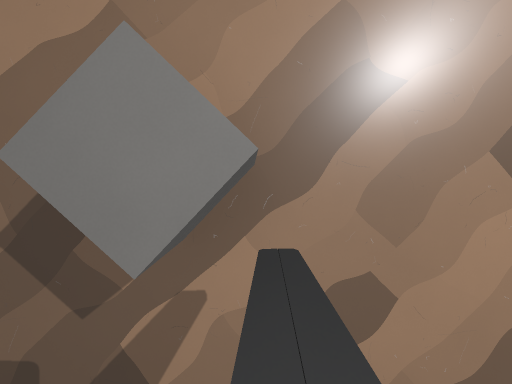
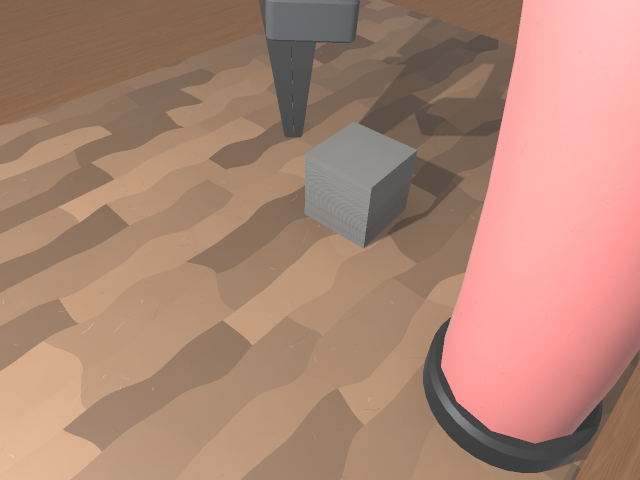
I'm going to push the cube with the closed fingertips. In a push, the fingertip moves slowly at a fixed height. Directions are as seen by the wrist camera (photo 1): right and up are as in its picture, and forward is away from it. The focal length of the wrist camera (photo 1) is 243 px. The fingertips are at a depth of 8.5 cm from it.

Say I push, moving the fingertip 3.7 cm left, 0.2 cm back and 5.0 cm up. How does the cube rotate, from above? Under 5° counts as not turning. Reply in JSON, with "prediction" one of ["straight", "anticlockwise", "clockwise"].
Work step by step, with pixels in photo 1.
The push goes from (277, 252) to (168, 109).
In photo 1, it goes mostly up.
The center of mass is at (161, 161). Projected to the push's height, it's at (142, 155).
The push's line passes right of the center of mass.
Pushing up, right of the center of mass, turns it counterclockwise.
Answer: {"prediction": "anticlockwise"}
